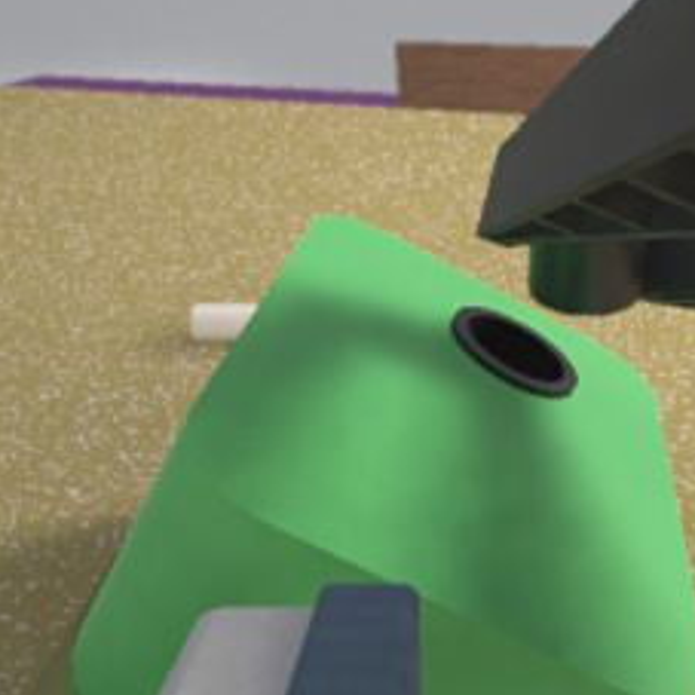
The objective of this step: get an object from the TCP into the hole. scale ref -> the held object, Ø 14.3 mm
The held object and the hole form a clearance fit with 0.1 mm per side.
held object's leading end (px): (584, 287)
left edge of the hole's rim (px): (469, 318)
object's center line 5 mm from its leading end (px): (586, 251)
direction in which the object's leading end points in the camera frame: [0.01, 0.86, 0.51]
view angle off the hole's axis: 68 deg
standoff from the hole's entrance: 12.3 mm
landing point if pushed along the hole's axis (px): (536, 365)
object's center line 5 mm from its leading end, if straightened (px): (605, 254)
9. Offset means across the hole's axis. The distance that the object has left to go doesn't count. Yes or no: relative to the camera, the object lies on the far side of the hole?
No
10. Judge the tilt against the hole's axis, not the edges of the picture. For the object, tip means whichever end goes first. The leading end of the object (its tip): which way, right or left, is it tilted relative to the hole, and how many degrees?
Right, 26°
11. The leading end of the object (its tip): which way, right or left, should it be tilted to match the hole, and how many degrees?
Left, 26°
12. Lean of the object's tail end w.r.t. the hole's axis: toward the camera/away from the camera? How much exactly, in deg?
toward, 16 deg
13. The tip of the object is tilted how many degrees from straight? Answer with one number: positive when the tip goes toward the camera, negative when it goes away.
-16°
